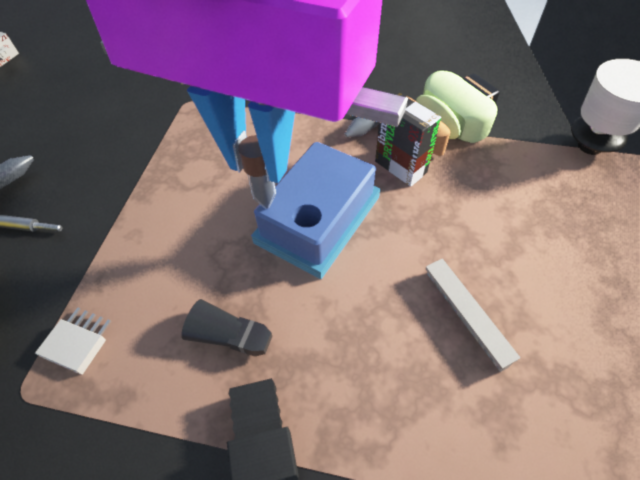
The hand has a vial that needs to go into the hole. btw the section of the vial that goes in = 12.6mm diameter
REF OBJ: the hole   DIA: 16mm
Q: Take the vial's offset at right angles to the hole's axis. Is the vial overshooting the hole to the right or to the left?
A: left
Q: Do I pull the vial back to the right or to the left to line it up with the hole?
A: right
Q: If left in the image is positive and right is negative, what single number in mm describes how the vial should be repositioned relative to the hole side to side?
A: -21.3 mm
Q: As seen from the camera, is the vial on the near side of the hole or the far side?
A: far
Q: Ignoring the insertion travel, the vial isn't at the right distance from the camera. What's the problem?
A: It's too far from the camera.
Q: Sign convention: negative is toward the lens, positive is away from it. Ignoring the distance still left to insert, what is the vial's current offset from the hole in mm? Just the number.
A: 9.8
